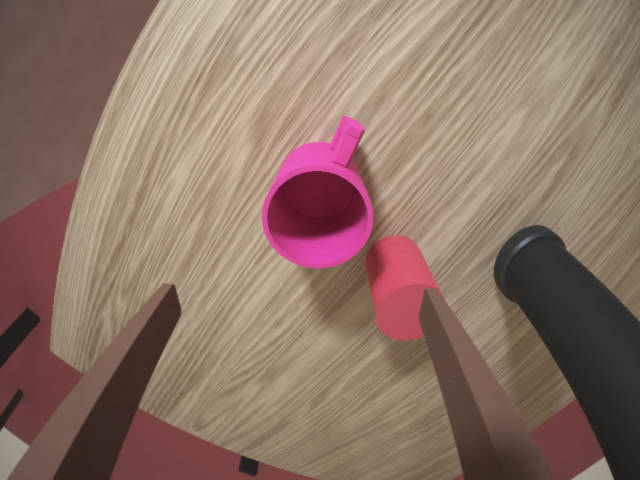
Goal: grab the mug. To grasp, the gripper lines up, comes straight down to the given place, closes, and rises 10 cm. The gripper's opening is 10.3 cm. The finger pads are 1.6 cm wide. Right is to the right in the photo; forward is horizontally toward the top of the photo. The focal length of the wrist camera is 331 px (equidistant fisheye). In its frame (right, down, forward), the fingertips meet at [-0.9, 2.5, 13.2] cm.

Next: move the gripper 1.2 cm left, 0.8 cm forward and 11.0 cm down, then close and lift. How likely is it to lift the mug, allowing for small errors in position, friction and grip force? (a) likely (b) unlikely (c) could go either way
b

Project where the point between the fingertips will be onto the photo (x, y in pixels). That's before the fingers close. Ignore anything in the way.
[290, 195]

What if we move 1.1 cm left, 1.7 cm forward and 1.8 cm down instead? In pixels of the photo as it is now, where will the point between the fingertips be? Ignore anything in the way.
[272, 245]

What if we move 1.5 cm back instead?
[298, 330]
